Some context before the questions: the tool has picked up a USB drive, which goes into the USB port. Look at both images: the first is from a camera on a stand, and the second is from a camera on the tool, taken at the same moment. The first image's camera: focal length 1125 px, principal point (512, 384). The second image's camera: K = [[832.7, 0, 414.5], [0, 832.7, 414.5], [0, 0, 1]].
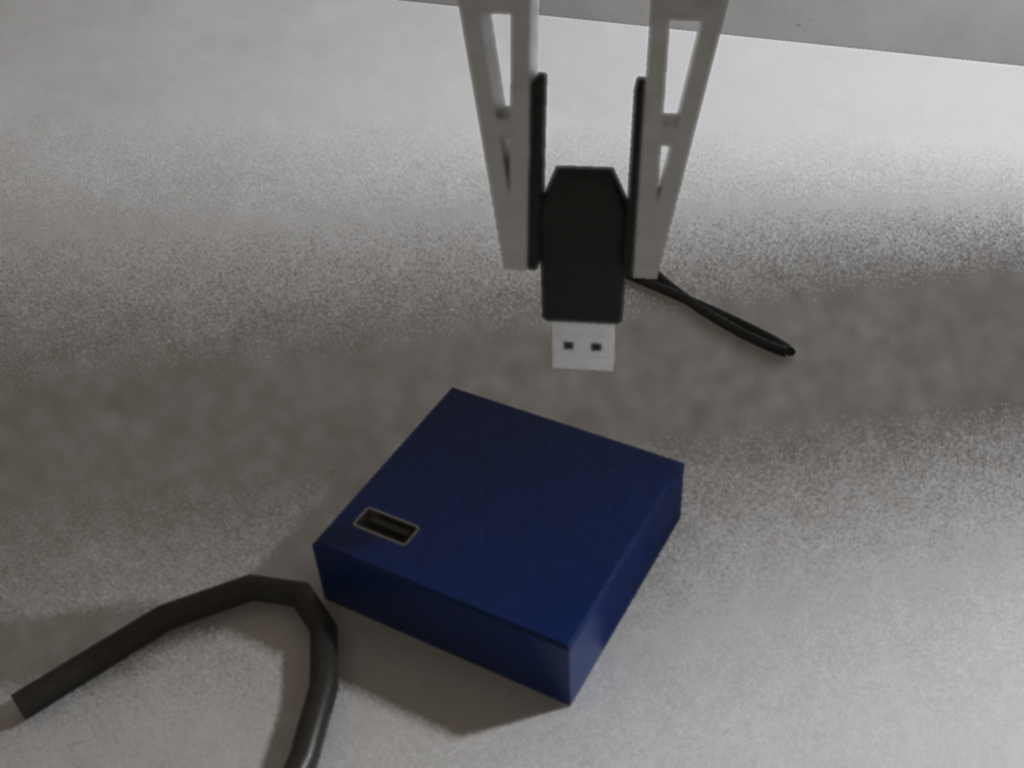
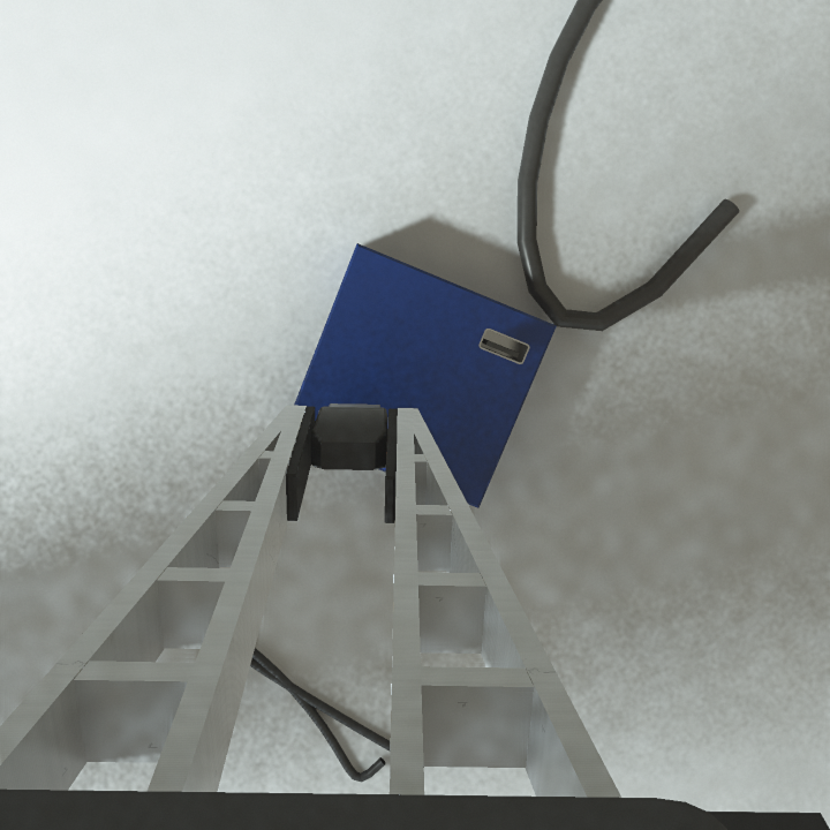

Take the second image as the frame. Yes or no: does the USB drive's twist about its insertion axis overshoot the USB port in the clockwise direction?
No
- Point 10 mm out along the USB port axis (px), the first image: (380, 492)
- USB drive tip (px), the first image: (583, 363)
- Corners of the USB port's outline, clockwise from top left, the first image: (368, 508), (418, 527), (404, 544), (354, 524)
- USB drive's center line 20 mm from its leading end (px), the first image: (583, 275)
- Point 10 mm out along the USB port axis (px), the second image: (509, 349)
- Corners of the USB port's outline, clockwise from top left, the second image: (487, 329), (528, 346), (521, 363), (479, 346)

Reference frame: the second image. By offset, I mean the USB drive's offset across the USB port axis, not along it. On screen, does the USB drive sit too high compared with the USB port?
No

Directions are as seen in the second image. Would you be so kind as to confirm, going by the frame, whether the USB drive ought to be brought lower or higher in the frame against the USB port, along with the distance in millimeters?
Higher, 13.3 mm
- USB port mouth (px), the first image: (386, 526)
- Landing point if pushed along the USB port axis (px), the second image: (358, 394)
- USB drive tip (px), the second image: (354, 413)

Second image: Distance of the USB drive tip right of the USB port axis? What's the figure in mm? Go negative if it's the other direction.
-40.7

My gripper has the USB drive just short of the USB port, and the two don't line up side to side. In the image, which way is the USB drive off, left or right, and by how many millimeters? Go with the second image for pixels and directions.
Left, 40.7 mm

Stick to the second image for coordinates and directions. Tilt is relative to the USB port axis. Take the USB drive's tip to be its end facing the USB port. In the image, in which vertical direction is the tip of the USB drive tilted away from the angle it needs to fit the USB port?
Up

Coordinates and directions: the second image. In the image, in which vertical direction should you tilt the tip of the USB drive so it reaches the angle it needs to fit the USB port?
Down
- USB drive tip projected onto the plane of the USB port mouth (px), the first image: (584, 490)
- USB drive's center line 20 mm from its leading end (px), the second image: (351, 431)
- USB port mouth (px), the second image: (504, 346)
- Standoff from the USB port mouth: 35.1 mm

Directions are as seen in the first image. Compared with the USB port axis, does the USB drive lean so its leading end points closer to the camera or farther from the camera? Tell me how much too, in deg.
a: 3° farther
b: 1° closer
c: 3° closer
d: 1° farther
c
